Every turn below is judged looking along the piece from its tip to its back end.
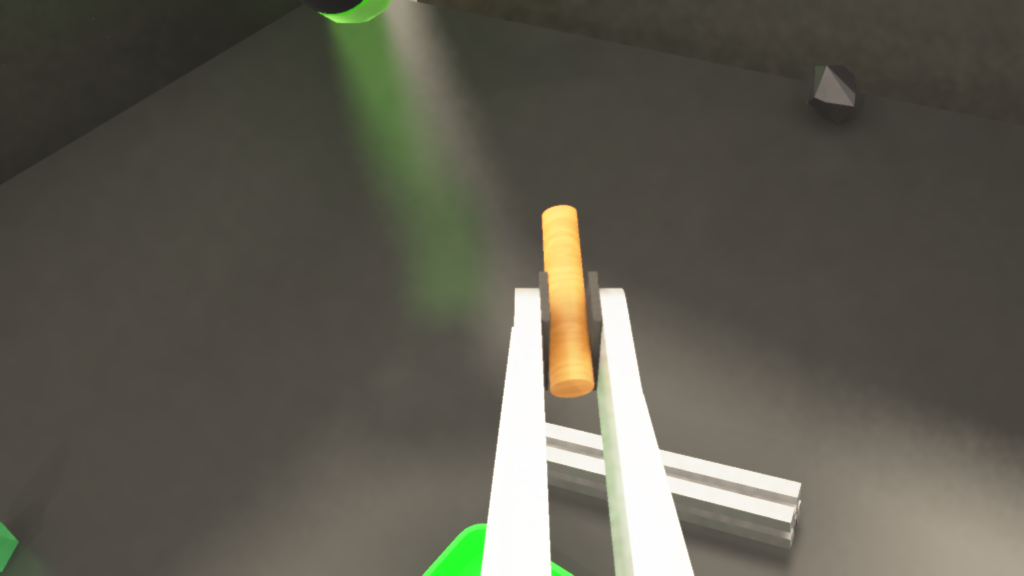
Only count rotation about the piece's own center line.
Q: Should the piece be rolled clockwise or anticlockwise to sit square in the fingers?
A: anticlockwise
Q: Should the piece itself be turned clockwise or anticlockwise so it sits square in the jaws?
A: anticlockwise
